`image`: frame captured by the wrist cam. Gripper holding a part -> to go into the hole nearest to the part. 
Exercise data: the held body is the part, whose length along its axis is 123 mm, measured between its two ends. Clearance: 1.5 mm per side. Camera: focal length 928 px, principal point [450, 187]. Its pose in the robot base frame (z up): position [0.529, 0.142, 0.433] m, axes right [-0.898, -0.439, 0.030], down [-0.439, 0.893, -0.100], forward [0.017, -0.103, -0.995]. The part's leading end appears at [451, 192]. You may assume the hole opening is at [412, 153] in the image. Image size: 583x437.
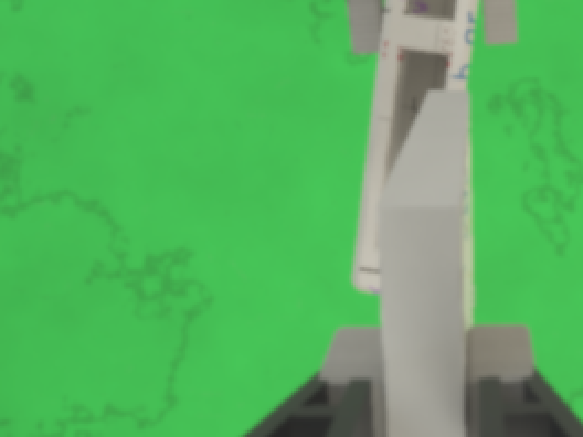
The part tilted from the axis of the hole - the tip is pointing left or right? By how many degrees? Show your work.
Tip at [451, 192]
50 mm back along its center line: [445, 247]
If it were straight, that would be at [445, 247]
The difference has a component of 0.0 px left
At about 5.09 px/mm, that's 0.0 / 5.09 = 0.0 mm
Its back end leans asin(0.0 / 50) = 0° that way
Final answer: 0°
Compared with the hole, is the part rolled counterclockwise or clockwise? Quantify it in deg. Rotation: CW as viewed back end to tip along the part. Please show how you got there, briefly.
Across its tip, its midline runs from [432, 193] to [471, 192]
Matched to the hole, that would run from [432, 190] to [470, 195]
So it's rolled about 9° counterclockwise
Final answer: 9° counterclockwise
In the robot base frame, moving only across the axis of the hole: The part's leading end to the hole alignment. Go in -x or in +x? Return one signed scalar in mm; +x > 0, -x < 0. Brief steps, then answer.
Move right ≈ -10.8 mm, along [-0.90, -0.43, 0.06]
Move down in the image ≈ -7.1 mm, along [-0.43, 0.85, -0.31]
x: -10.8 × -0.9 + -7.1 × -0.43 = 12.8 mm
Final answer: 12.8
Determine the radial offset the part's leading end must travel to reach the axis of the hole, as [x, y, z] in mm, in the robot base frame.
[12.8, -1.4, 1.6]
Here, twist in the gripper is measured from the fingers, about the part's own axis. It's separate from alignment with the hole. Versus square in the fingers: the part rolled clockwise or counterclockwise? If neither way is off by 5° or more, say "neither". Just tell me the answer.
neither
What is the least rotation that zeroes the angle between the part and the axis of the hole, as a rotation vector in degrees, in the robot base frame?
[0, 0, 0]
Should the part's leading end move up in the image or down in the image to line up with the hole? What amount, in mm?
7.1 mm up
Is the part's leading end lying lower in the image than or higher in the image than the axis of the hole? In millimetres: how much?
7.1 mm lower
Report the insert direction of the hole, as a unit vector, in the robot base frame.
[0.08, -0.30, -0.95]
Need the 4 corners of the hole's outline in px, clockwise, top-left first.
[401, 48], [449, 54], [422, 254], [376, 248]
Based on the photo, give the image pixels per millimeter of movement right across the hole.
3.8
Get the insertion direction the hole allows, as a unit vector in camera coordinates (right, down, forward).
[0.03, -0.21, 0.98]
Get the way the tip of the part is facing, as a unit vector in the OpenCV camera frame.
[0.03, -0.21, 0.98]
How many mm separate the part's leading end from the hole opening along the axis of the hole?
Unclear from nearly end-on: roughly 0 to 19 mm. A side view would help.
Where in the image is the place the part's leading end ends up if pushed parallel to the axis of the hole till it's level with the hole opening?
[453, 180]
